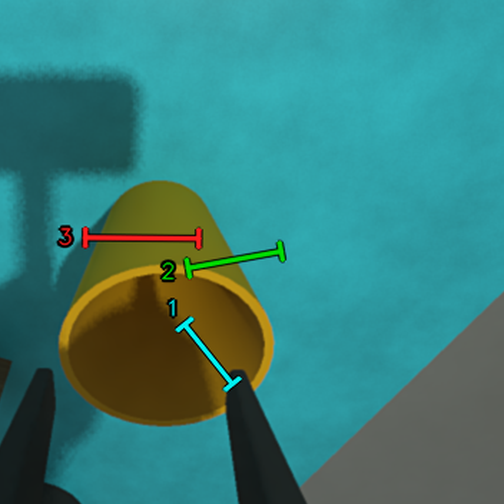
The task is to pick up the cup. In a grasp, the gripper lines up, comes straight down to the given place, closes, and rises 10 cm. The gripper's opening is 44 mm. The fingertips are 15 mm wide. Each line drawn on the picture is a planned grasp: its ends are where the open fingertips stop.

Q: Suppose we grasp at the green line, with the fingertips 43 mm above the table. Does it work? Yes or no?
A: Yes
